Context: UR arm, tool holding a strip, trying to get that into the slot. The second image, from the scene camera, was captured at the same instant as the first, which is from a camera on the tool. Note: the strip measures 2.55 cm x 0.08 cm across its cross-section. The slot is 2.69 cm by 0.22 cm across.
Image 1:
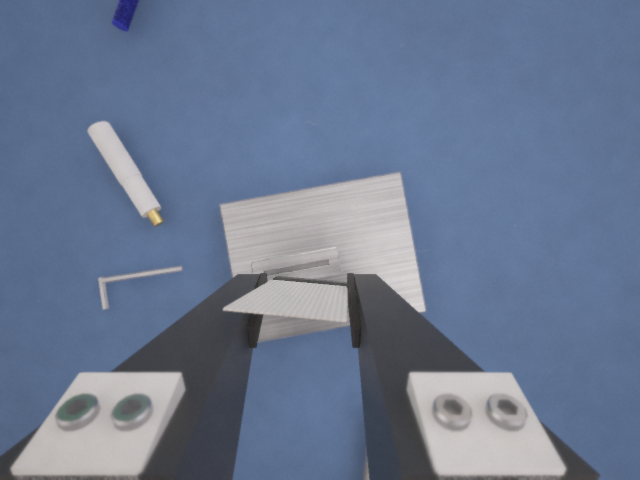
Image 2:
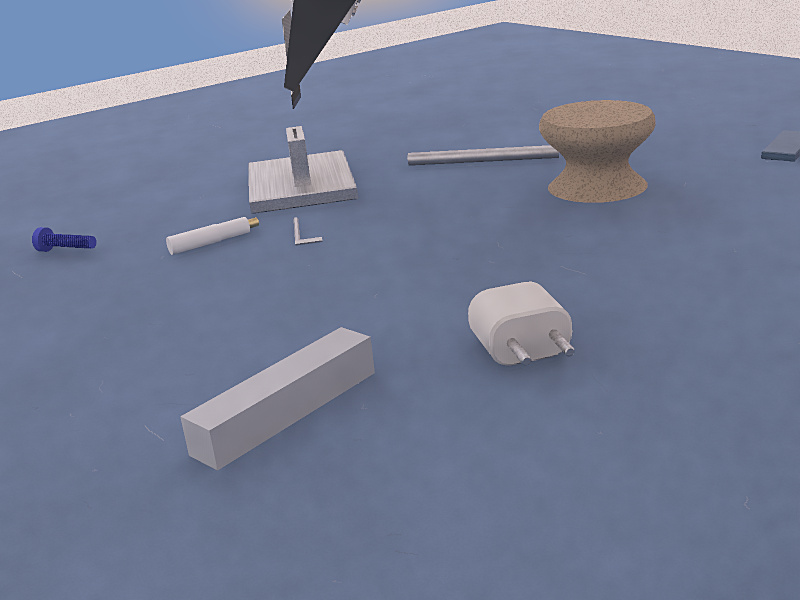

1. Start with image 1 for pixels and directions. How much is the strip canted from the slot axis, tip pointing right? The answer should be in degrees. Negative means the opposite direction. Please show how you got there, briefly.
Tip at (312, 280)
50 mm back along its center line: (290, 306)
If it were straight, that would be at (307, 300)
The difference has a component of 17.0 px left
At about 4.41 px/mm, that's 17.0 / 4.41 = 3.9 mm
Its back end leans asin(3.9 / 50) = 4° that way, so its tip points right
Answer: 4
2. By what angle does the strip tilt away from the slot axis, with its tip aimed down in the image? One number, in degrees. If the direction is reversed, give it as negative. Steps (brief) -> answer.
Tip at (312, 280)
50 mm back along its center line: (290, 306)
If it were straight, that would be at (307, 300)
The difference has a component of 6.1 px down in the image
At about 4.42 px/mm, that's 6.1 / 4.42 = 1.4 mm
Its back end leans asin(1.4 / 50) = 2° that way, so its tip points up in the image
Answer: -2
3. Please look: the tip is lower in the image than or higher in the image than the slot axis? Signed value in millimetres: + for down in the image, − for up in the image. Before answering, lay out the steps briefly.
Tip at (312, 280), slot at (296, 268)
Gap along the axis ≈ 18.6 mm
Pushed straight in, it lands at (313, 275)
Its miss has a component of 7.6 px down in the image
Scale that way ≈ 2.45 px/mm
Offset = 7.6 / 2.45 = 3.1 mm
Answer: 3.1
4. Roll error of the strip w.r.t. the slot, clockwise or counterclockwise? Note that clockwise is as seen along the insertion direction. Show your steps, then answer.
Across its tip, its midline runs from (278, 276) to (346, 283)
Matched to the slot, that would run from (278, 285) to (346, 274)
So it's rolled about 15° clockwise
Answer: clockwise
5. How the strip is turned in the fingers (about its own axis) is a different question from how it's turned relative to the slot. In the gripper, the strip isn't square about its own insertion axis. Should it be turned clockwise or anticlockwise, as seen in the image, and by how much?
anticlockwise, 5°
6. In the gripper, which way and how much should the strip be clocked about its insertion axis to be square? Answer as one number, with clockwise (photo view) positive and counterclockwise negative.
-5°
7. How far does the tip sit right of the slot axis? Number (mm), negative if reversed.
7.0
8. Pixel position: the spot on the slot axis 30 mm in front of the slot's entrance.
(290, 273)
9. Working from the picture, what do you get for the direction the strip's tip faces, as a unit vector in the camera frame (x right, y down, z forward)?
[0.08, -0.02, 1.00]
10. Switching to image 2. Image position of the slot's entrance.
(295, 133)
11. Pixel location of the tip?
(297, 103)
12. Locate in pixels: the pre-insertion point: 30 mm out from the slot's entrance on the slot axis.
(288, 88)
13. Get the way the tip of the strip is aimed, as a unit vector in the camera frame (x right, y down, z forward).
[0.07, 0.87, 0.49]
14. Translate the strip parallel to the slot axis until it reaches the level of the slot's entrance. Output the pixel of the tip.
(300, 130)
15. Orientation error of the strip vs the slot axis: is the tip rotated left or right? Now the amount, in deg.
left, 1°
